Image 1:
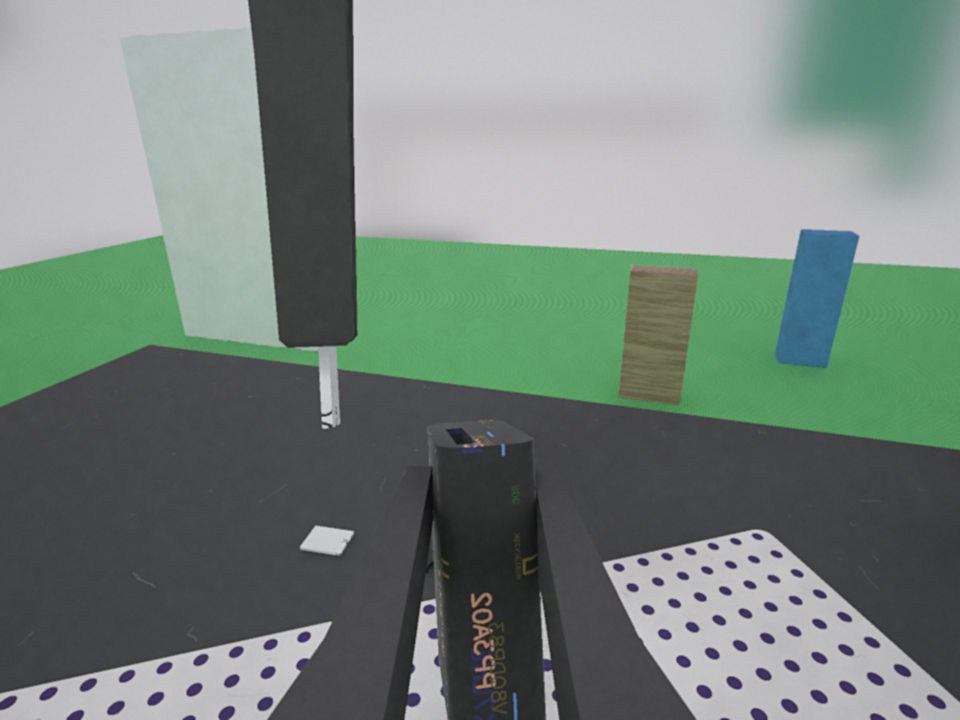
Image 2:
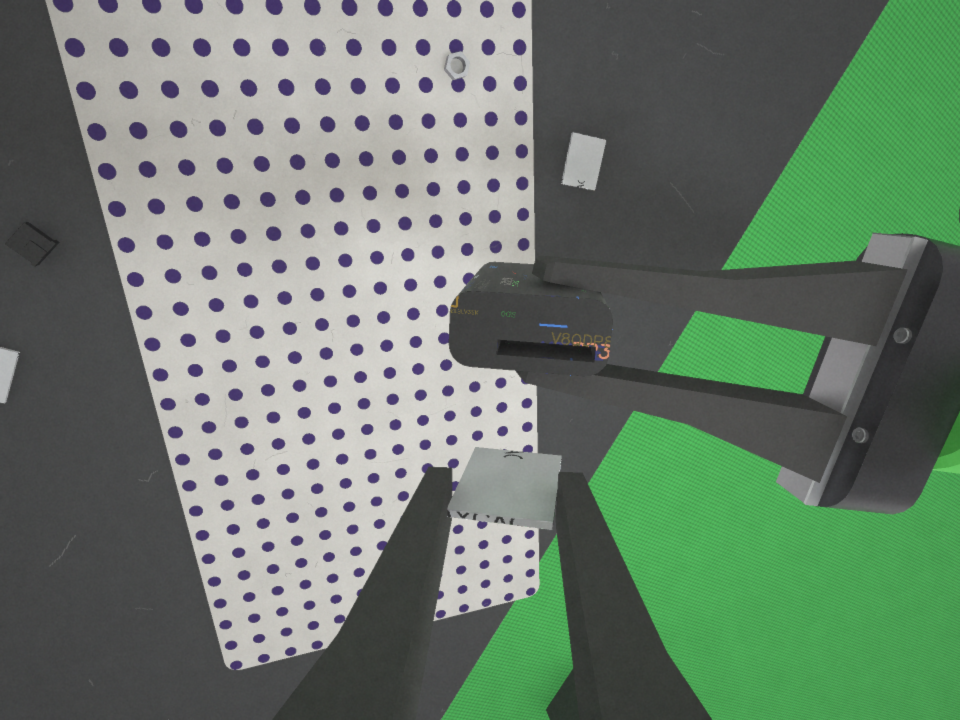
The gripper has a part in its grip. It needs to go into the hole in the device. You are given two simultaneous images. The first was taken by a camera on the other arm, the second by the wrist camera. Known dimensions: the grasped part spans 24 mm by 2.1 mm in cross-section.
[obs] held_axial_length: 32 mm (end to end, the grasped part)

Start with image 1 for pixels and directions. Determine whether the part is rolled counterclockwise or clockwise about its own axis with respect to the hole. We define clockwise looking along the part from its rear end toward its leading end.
counterclockwise
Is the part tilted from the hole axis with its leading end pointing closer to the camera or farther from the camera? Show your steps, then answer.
Leading end at (332, 426)
10 mm back along its center line: (329, 383)
If it were straight, that would be at (330, 383)
The difference has a component of 0.4 px farther from the camera
At about 0.51 px/mm, that's 0.4 / 0.51 = 0.8 mm
Its rear end leans asin(0.8 / 10) = 5° that way, so its leading end points closer to the camera
So: closer
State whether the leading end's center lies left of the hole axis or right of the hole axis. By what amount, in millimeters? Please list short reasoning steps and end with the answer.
Leading end at (332, 426), hole at (459, 435)
Gap along the axis ≈ 3.5 mm
Pushed straight in, it lands at (332, 441)
Its miss has a component of 126.8 px left
Scale that way ≈ 4.33 px/mm
Offset = 126.8 / 4.33 = 29.3 mm
So: 29.3 mm left
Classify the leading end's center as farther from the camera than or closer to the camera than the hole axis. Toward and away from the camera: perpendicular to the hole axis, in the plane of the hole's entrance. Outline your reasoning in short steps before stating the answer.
Image 1: leading end at (332, 426), hole at (459, 435)
Image 2: leading end at (517, 454), hole at (545, 350)
Let g be the gap along the axis, d the offset away from image 1's camera, and s the offset to the right in image 1
s ≈ -29.3 mm
In image 1 it looks 3.8 mm out along the axis: 0.99 g + 0.14 d + 0.02 s = 3.8
In image 2 it looks -7.4 mm across the axis (right is positive): -1.0 d + 0.07 s = -7.4
Solving: g = 3.7 mm, d = 5.3 mm
So: farther
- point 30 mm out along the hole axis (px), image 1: (453, 307)
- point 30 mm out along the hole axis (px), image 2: (545, 389)
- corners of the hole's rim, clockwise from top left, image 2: (497, 339), (596, 347), (594, 362), (496, 354)
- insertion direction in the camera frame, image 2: [0.11, -0.28, 0.95]
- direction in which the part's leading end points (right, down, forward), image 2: [0.19, -0.29, 0.94]
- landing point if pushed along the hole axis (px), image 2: (518, 448)
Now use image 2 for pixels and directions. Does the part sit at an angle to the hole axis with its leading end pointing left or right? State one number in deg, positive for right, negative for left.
5
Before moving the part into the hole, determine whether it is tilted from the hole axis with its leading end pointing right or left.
right
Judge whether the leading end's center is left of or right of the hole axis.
left
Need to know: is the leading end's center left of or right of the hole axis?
left
